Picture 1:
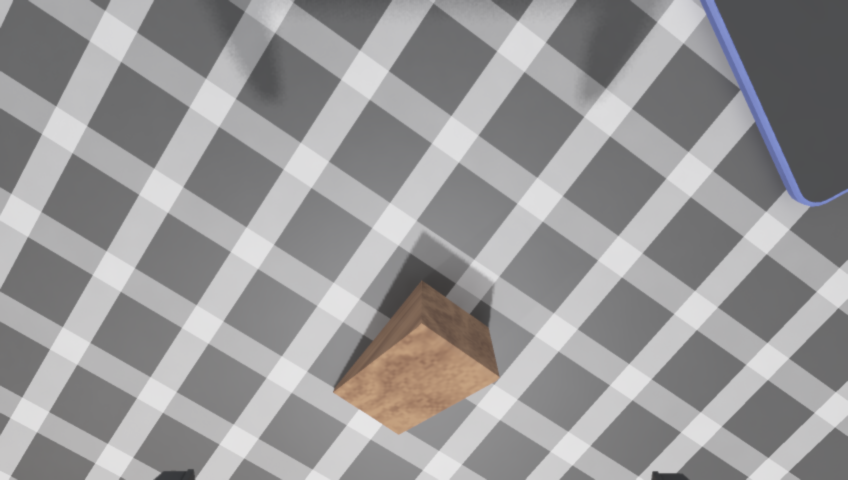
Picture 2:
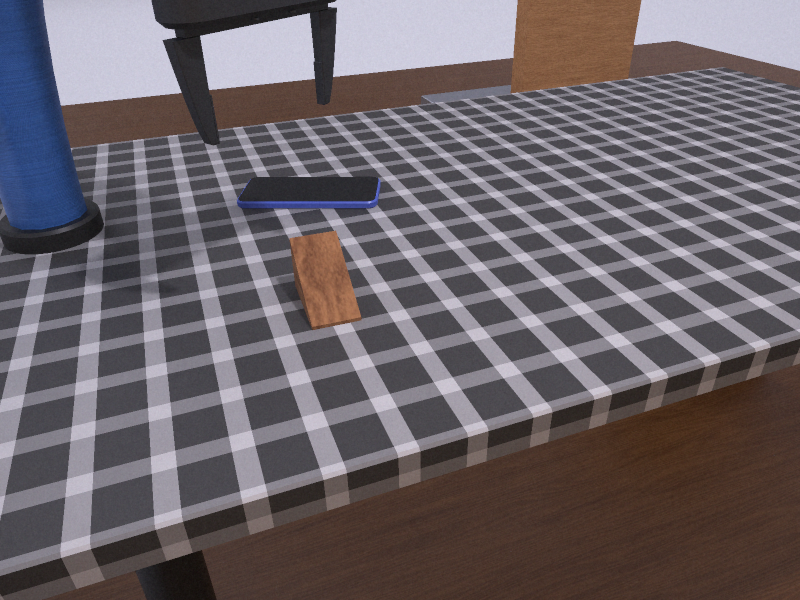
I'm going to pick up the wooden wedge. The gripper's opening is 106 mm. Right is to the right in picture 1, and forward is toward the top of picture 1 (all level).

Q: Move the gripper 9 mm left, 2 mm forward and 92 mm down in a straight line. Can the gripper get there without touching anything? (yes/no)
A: yes
